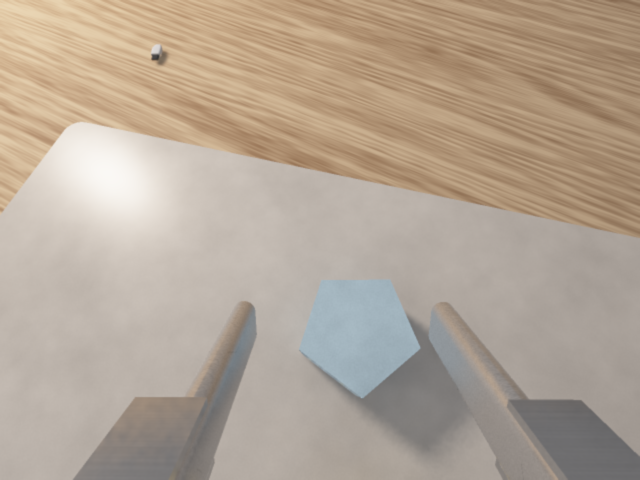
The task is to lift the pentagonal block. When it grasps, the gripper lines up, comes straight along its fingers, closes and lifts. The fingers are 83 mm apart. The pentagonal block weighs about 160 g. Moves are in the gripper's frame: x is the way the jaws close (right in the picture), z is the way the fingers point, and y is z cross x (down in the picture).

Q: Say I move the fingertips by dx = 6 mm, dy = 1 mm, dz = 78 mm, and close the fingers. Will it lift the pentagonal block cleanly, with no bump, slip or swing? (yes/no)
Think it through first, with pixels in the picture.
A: Open fingertips: [286, 265] and [401, 265]
Their height above the table: 43 mm
Way in: clear.
The fingers overlap it by 11 mm from their tips.
They meet a corner or a slope.
That's too steep for friction to hold.
Answer: no

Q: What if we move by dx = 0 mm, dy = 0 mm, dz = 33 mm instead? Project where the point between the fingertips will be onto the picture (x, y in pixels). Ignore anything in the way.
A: [339, 291]

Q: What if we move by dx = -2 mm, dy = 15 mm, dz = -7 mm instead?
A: [338, 356]
